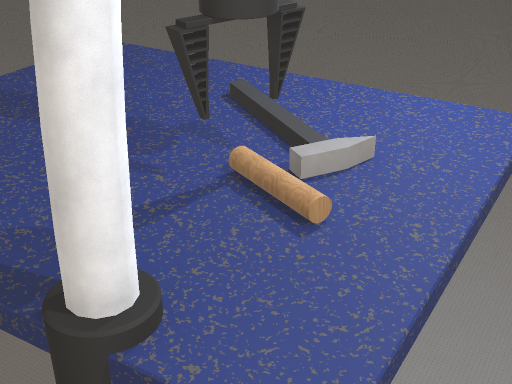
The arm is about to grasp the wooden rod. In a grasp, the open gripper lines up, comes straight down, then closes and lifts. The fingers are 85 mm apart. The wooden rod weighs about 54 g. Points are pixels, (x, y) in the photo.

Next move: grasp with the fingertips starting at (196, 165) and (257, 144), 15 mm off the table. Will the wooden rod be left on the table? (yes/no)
yes
